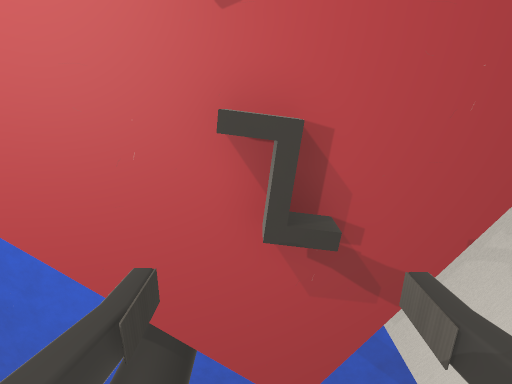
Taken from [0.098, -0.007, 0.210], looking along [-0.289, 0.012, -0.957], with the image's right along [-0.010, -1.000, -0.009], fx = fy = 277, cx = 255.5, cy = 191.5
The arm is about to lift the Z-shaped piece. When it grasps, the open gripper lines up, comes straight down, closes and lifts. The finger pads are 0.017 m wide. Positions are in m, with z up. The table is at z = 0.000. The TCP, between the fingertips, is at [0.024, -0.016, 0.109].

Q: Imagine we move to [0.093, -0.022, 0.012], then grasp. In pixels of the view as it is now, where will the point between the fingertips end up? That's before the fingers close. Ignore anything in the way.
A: [280, 114]

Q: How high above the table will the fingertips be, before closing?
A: 0.012 m

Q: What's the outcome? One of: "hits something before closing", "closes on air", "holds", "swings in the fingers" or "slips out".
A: holds
